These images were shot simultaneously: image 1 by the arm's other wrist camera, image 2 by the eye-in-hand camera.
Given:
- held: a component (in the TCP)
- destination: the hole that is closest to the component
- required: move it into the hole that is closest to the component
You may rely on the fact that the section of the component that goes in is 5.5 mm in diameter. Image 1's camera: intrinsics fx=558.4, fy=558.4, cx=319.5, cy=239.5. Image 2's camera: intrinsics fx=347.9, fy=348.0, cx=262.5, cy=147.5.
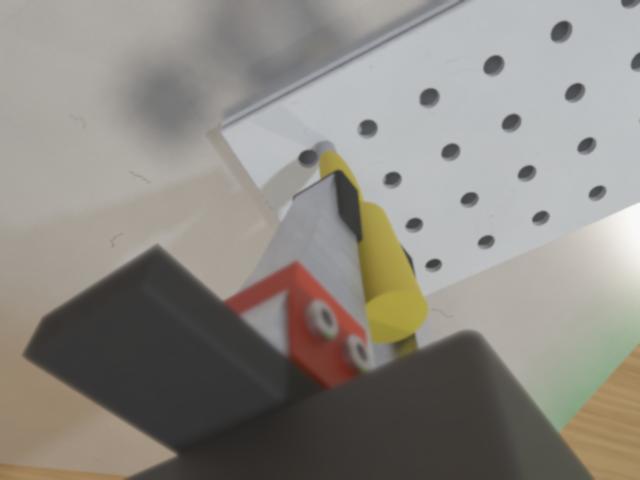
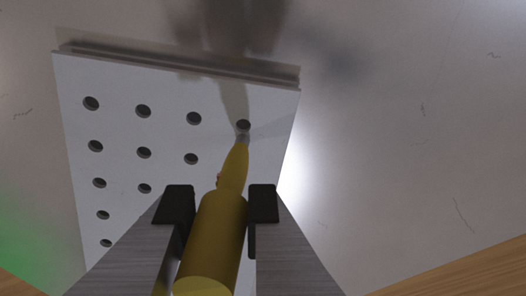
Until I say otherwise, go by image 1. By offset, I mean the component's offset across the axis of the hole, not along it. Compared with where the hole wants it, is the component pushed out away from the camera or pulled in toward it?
Pulled in

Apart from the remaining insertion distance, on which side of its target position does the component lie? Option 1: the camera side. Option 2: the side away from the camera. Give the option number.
1

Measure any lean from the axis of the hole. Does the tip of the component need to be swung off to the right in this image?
Yes.

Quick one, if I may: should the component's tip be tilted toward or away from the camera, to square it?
Away

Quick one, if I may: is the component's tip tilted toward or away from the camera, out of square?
Toward
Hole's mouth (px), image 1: [308, 158]
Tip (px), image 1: [325, 148]
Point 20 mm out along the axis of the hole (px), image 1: [315, 194]
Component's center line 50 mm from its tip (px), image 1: [371, 265]
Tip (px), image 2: [243, 139]
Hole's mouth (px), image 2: [243, 125]
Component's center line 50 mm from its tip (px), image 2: [215, 242]
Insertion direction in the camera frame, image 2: [-0.01, -0.55, 0.84]
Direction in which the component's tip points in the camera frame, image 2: [0.10, -0.57, 0.82]
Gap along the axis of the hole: 1 mm
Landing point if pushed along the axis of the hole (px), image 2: [243, 138]
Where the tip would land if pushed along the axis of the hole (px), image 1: [324, 147]

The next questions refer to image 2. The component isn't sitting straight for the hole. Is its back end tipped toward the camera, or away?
Away
